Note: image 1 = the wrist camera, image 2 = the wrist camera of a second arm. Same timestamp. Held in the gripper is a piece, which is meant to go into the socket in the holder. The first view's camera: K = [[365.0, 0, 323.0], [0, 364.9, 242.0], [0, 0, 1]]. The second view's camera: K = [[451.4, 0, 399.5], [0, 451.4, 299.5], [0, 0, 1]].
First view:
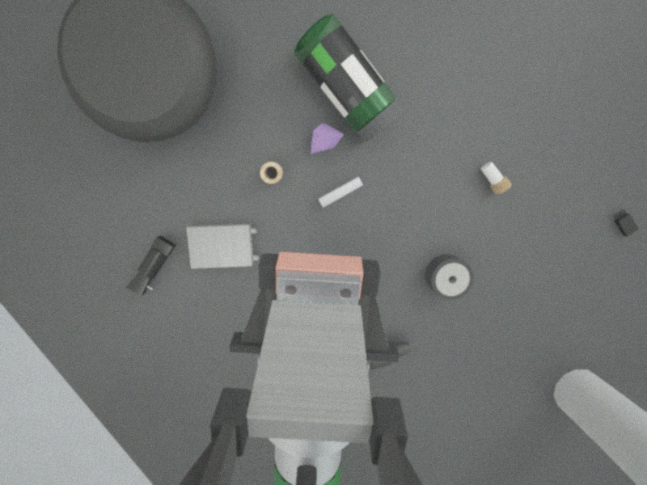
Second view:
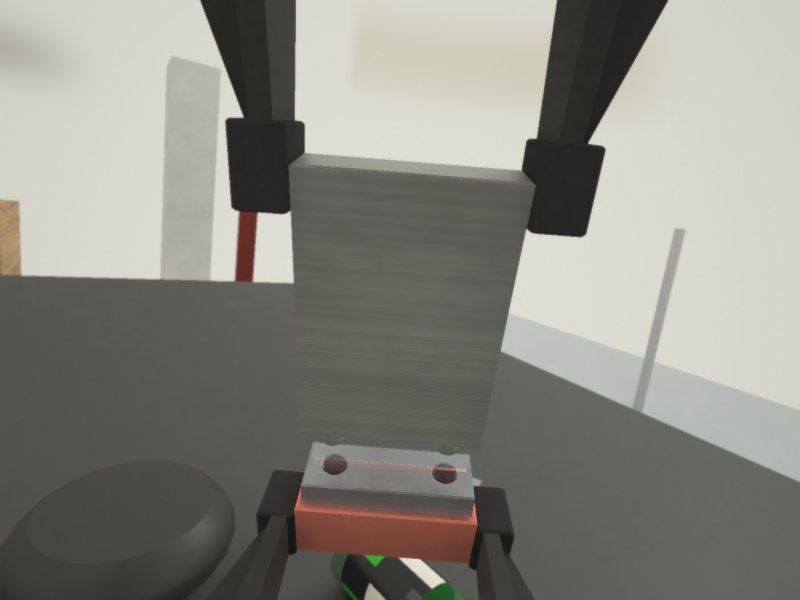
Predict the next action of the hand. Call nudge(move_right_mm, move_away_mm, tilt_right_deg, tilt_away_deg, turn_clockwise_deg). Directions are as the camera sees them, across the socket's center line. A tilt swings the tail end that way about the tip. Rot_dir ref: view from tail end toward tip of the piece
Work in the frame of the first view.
nudge(0.4, -0.2, 0, 0, 0)
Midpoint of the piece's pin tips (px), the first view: [316, 303]
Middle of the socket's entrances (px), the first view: [318, 292]
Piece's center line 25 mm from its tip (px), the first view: [314, 338]
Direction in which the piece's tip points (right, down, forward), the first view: [0.02, -0.49, 0.87]
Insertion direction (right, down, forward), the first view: [0.03, -0.49, 0.87]
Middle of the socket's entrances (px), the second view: [389, 468]
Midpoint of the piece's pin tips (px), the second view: [389, 444]
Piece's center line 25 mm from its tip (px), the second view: [396, 363]
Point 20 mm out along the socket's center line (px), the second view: [394, 409]
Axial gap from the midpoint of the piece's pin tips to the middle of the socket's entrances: 9 mm
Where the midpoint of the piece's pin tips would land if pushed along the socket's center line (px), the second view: [387, 469]
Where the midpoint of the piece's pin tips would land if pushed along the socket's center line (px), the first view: [317, 292]
